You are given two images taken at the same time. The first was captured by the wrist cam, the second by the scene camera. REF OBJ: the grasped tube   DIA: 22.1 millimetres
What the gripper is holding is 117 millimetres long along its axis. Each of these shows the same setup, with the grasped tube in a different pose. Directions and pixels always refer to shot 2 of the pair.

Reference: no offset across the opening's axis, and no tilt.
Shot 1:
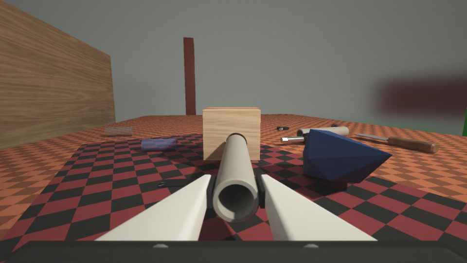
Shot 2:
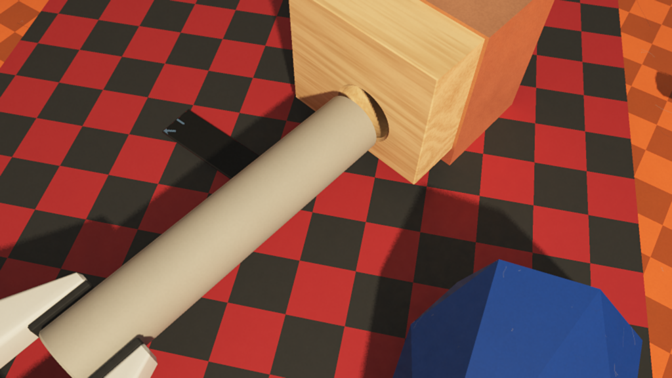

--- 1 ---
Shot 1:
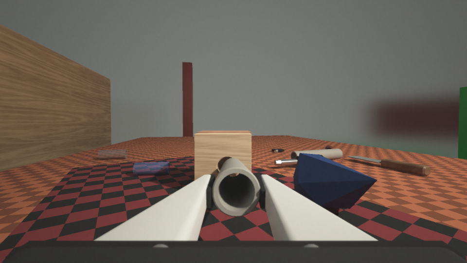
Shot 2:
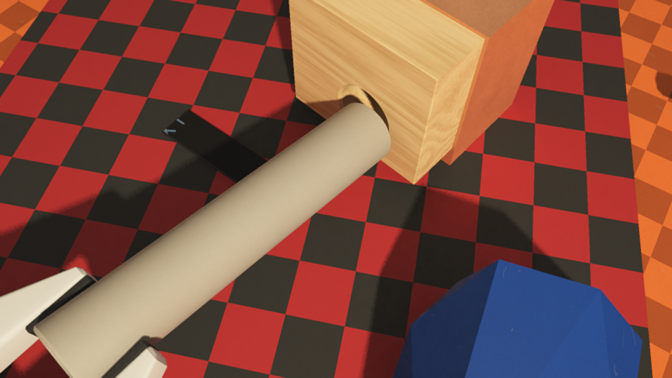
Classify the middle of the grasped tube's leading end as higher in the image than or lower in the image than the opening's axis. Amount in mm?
5 mm lower
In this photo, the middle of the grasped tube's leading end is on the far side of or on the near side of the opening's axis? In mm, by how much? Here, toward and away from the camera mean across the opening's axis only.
3 mm to the near side
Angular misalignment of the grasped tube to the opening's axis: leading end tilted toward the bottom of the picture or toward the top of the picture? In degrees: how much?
3° down

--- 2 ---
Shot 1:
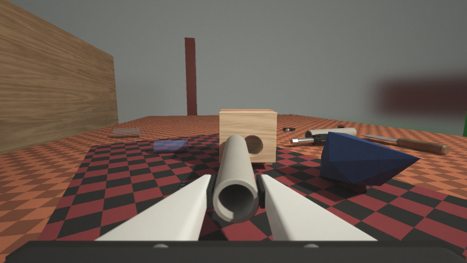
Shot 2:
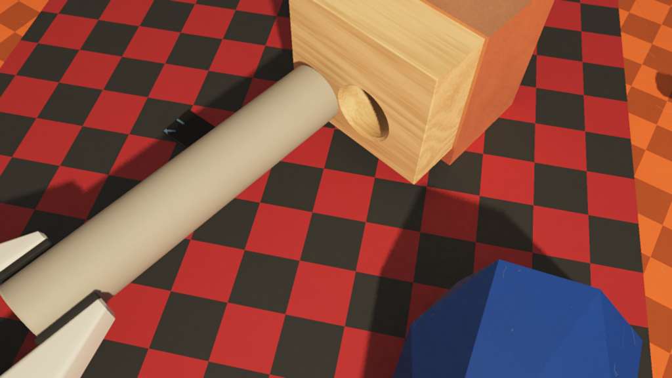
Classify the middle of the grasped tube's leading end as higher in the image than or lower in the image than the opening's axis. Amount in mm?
17 mm higher
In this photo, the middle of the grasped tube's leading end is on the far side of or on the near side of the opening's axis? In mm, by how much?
7 mm to the far side
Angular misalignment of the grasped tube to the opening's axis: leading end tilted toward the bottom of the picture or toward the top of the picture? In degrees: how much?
0°

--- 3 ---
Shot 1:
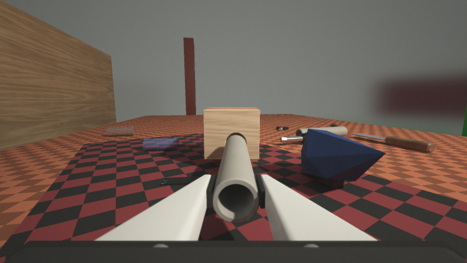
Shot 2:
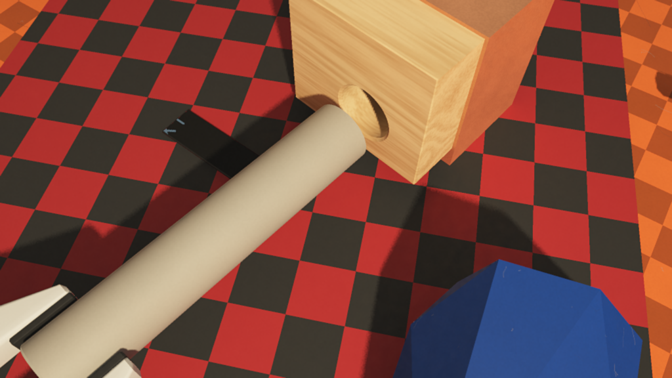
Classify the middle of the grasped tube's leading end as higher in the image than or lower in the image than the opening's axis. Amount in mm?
0 mm
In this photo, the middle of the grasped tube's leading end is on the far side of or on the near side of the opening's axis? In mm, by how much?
0 mm
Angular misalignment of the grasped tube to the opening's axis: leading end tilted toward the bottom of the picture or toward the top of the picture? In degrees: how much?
0°

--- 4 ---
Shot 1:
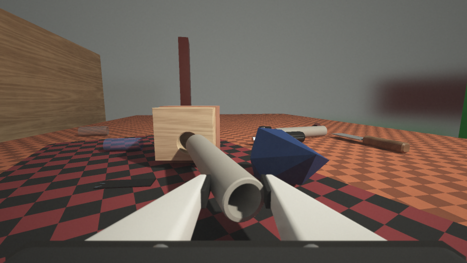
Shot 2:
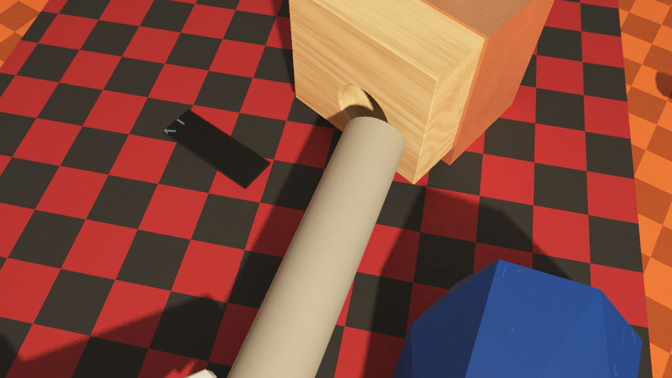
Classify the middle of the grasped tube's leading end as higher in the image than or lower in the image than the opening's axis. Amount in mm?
9 mm lower
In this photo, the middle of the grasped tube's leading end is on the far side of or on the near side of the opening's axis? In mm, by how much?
4 mm to the near side
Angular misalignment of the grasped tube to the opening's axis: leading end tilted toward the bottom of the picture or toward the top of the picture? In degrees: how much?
20° up
